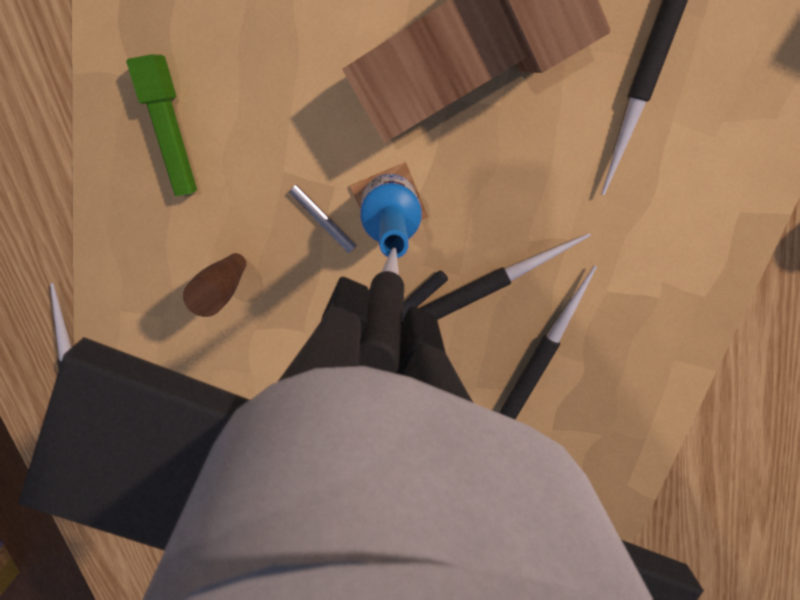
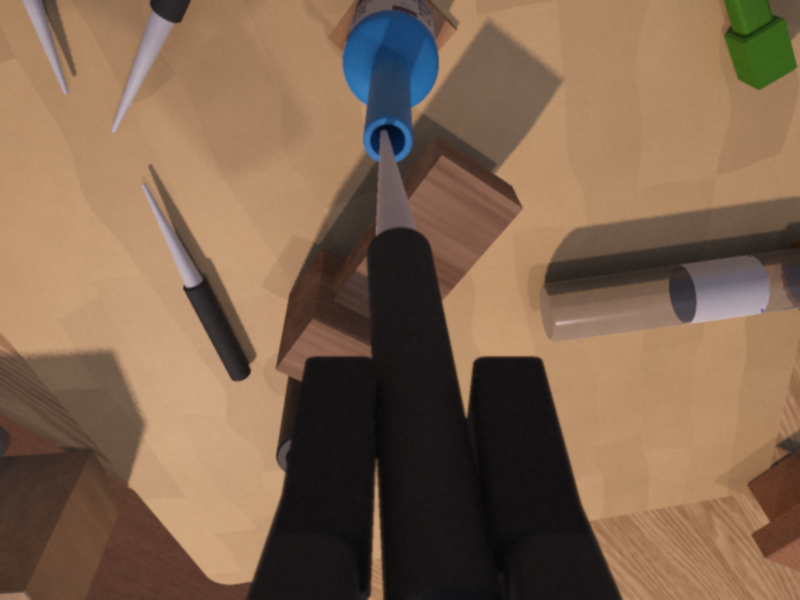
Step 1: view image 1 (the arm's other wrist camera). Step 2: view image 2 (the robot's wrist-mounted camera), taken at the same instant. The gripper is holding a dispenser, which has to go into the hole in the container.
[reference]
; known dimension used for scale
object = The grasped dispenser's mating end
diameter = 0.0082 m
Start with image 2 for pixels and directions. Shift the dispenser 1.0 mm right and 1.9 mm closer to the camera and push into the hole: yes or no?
No. That move goes the wrong way. Swing the dispenser's rear end 4 deg left, pivoting on its tip. Shift the dispenser 1.0 mm right and 1.9 mm farther from the camera. Then slide it straight in.
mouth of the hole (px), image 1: (394, 244)
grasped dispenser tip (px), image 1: (393, 250)
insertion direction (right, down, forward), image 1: [-0.04, -0.35, 0.94]
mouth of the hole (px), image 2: (387, 141)
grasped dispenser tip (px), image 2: (383, 133)
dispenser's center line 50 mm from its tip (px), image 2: (398, 249)
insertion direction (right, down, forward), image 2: [0.00, -0.63, 0.78]
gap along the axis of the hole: 0.2 mm
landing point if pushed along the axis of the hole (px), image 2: (383, 133)
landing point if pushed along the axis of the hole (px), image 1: (393, 249)
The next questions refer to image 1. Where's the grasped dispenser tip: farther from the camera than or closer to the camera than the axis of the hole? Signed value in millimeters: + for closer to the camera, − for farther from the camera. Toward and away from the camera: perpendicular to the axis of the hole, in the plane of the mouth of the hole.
-2.2
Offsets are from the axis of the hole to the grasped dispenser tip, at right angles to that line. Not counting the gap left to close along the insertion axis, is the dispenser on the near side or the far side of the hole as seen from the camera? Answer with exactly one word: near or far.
far
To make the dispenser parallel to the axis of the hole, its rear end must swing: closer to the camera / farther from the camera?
farther
